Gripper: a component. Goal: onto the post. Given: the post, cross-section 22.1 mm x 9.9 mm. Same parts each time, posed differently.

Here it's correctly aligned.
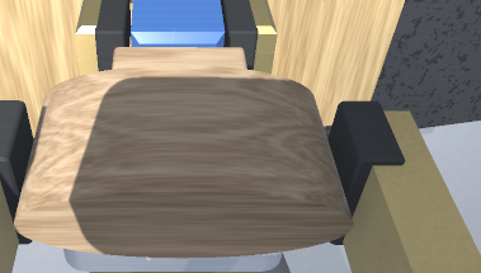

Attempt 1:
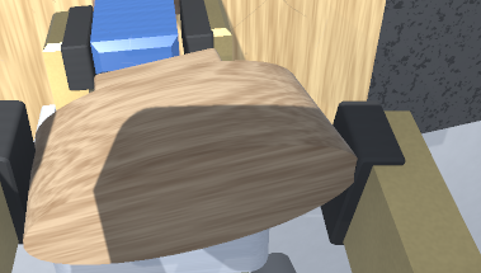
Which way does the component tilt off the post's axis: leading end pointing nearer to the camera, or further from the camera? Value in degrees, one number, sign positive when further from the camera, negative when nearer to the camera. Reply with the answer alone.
9

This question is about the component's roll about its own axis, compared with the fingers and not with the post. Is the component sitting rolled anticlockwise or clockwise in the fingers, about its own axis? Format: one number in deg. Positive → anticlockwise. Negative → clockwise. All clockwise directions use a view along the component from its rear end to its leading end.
11

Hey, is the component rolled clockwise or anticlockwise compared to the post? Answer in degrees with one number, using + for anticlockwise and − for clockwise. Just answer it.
5

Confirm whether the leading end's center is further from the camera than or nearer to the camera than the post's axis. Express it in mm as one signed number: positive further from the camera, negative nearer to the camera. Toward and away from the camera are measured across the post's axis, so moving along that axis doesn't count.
-0.5
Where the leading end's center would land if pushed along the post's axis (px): (158, 56)

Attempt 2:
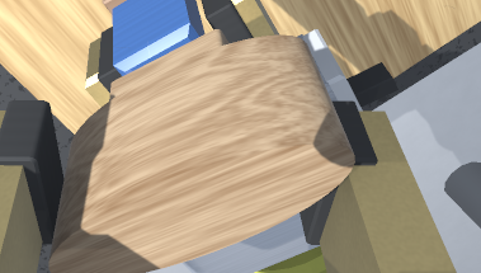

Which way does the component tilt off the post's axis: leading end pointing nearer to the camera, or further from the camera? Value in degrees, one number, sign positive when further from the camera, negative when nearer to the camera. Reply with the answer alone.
2

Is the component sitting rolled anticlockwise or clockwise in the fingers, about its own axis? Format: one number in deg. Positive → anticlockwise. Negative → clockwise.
31

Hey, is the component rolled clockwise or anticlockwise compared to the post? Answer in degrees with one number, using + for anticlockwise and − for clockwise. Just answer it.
0

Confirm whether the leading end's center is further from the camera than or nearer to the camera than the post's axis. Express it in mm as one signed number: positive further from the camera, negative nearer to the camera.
-1.6
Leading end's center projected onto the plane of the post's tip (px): (175, 55)

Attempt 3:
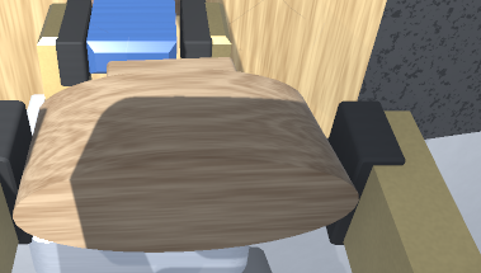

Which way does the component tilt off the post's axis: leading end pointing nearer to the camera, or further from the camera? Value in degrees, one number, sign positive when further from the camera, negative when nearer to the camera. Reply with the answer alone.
10

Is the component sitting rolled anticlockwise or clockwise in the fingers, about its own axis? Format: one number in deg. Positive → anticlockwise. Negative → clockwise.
0

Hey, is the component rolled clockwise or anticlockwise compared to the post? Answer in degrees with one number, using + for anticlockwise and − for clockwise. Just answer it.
0

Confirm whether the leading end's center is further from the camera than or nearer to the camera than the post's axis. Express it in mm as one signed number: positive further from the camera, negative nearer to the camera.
-0.4
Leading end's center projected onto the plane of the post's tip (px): (169, 61)

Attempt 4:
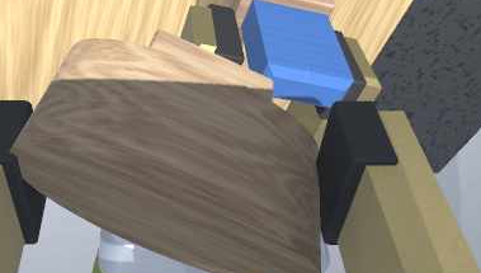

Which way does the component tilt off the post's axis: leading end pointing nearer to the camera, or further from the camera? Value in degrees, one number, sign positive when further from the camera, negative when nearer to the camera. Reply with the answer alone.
6

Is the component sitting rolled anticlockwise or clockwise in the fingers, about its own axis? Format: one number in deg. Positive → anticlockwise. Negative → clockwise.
-21

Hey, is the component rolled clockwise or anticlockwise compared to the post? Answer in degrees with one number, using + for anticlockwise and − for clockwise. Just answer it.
-7

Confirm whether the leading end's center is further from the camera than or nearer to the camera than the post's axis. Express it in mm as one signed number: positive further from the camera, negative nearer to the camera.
-13.1
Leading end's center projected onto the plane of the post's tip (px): (201, 70)

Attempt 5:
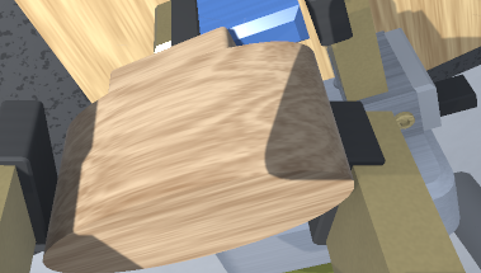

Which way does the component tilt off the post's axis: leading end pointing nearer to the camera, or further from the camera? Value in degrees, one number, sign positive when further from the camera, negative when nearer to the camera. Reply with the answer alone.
0

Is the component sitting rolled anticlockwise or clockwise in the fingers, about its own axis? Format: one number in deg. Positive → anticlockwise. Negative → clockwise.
28

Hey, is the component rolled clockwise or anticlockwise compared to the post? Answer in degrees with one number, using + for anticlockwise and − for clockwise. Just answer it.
4

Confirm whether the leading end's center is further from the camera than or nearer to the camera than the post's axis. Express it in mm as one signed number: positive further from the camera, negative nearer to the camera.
4.6
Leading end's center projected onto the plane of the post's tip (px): (181, 70)

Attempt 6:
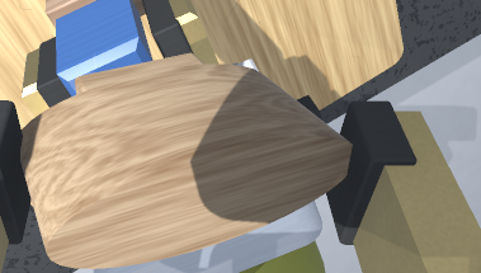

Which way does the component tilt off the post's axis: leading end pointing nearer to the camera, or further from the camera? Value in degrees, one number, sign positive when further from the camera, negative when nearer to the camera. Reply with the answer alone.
6

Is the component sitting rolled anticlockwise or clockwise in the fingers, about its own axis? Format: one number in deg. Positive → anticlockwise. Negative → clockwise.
3

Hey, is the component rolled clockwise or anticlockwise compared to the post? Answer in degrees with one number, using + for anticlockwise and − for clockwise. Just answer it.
-22
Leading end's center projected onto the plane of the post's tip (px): (132, 71)

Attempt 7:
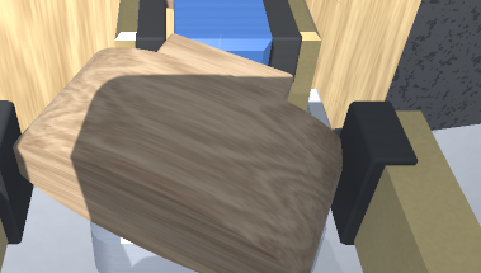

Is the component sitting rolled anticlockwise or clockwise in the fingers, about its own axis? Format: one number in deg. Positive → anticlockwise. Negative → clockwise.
-4

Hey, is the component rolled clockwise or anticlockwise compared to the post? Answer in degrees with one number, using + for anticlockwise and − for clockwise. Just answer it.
-4

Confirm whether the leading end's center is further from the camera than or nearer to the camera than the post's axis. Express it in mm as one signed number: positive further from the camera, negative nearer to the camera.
0.2
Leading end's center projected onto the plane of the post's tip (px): (223, 61)
